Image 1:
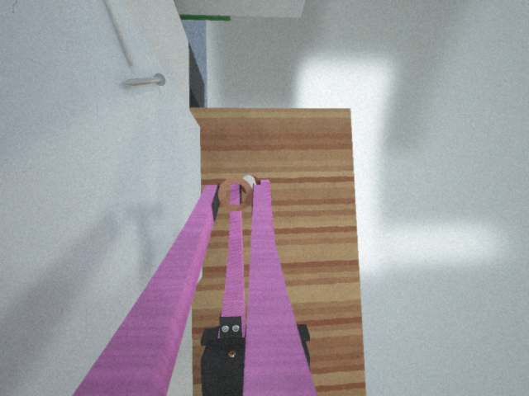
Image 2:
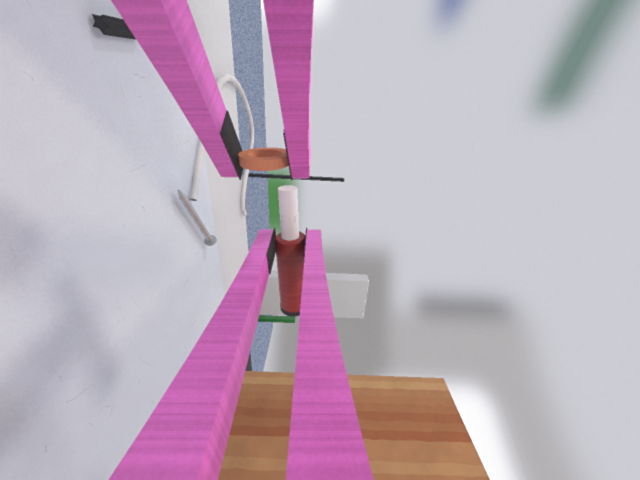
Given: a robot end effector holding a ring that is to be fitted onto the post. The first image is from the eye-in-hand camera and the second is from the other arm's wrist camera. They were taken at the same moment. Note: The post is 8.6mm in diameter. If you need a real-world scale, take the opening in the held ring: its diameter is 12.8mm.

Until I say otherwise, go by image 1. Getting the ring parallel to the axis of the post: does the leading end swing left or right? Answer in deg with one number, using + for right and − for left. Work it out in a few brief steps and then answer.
Leading end at (236, 194)
10 mm back along its center line: (234, 194)
If it were straight, that would be at (234, 193)
The difference has a component of 0.1 px right
At about 1.82 px/mm, that's 0.1 / 1.82 = 0.1 mm
Its tail end leans asin(0.1 / 10) = 1° that way, so its leading end points left
Answer: 1
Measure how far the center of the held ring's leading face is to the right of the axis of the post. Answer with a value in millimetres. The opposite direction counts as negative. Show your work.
Leading end at (236, 194), post at (248, 181)
Gap along the axis ≈ 12.4 mm
Pushed straight on, it lands at (238, 194)
Its miss has a component of 10.2 px left
Scale that way ≈ 1.53 px/mm
Offset = 10.2 / 1.53 = 6.7 mm
Answer: -6.7
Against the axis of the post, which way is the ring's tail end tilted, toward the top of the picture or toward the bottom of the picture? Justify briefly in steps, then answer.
Leading end at (236, 194)
10 mm back along its center line: (234, 194)
If it were straight, that would be at (234, 193)
The difference has a component of 1.3 px toward the bottom of the picture
At about 1.81 px/mm, that's 1.3 / 1.81 = 0.7 mm
Its tail end leans asin(0.7 / 10) = 4° that way, so its leading end points toward the top of the picture
Answer: Down
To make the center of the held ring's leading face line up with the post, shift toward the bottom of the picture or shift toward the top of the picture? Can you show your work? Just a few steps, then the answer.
Leading end at (236, 194), post at (248, 181)
Gap along the axis ≈ 12.4 mm
Pushed straight on, it lands at (238, 194)
Its miss has a component of 13.2 px toward the bottom of the picture
Scale that way ≈ 1.52 px/mm
Offset = 13.2 / 1.52 = 8.7 mm
Answer: Up
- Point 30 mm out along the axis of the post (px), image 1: (245, 175)
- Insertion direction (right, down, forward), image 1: [-0.02, 0.03, 1.00]
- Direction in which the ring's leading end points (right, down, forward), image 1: [-0.02, -0.04, 1.00]
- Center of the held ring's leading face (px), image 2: (266, 163)
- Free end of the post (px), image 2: (287, 188)
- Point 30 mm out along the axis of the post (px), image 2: (283, 113)
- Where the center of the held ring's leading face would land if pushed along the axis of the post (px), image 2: (268, 193)
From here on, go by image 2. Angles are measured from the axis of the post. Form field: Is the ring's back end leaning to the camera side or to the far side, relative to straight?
The back end leans 4° to the camera side.
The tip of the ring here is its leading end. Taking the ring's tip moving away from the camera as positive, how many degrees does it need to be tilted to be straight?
-4°
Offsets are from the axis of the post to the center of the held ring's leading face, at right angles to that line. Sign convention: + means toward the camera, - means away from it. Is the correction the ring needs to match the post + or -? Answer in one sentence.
The correction is -.
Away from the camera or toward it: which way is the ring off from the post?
toward
